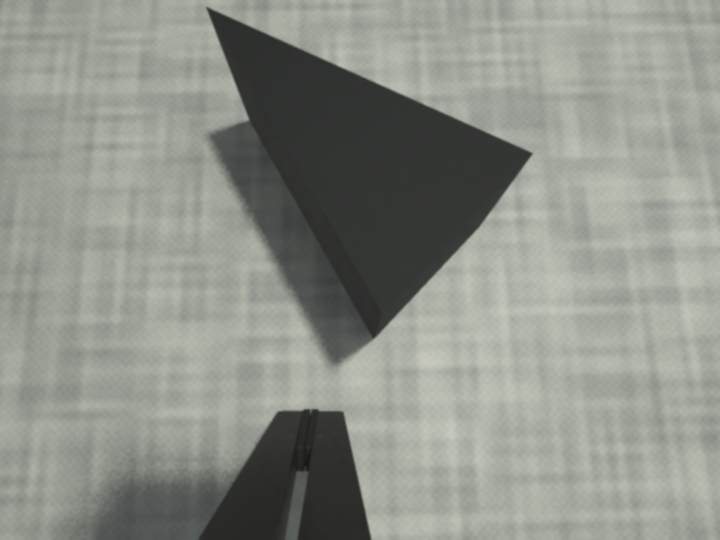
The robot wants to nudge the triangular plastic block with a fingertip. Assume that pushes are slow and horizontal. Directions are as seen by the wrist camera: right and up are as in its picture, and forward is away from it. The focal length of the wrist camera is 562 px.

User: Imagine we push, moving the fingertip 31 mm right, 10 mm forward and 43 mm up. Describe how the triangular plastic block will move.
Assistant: It slides, and turns counterclockwise by about 40° (seen from above).
